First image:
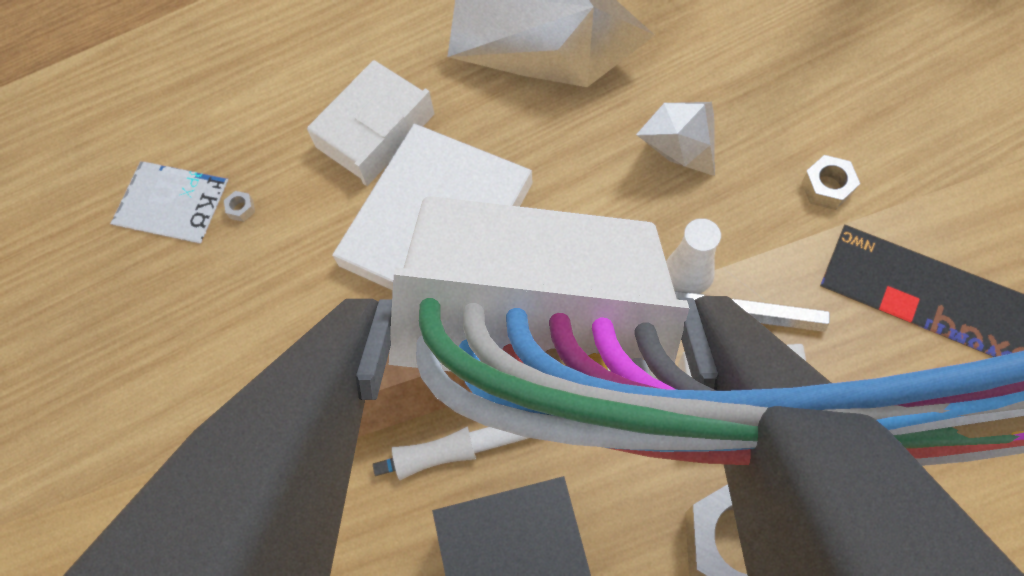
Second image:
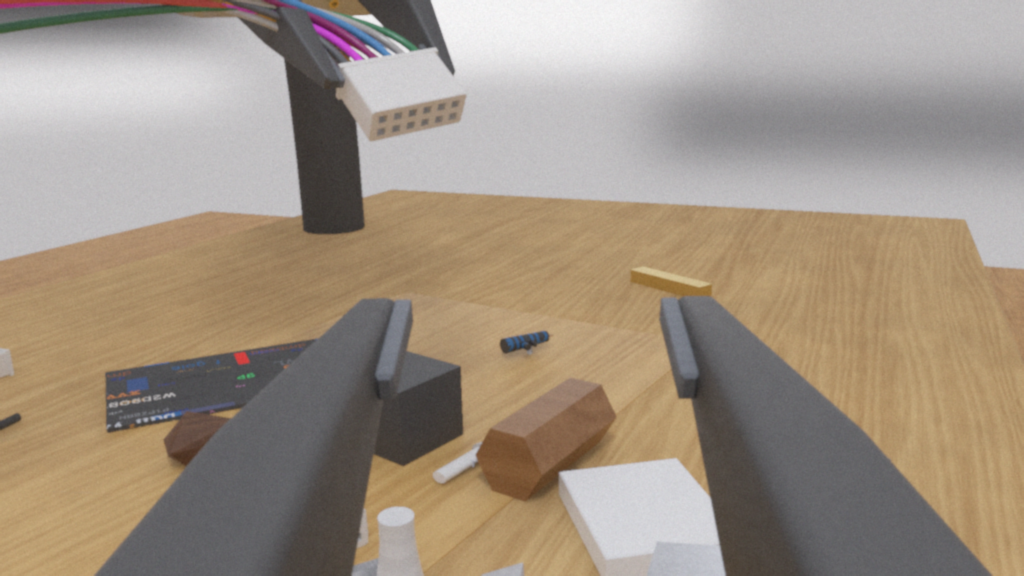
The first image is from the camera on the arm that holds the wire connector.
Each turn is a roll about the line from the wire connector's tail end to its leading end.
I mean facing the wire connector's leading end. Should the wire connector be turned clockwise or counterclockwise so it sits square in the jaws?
Clockwise
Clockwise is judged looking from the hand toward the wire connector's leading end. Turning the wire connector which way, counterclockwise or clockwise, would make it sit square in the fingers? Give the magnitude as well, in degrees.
Counterclockwise, 8 degrees
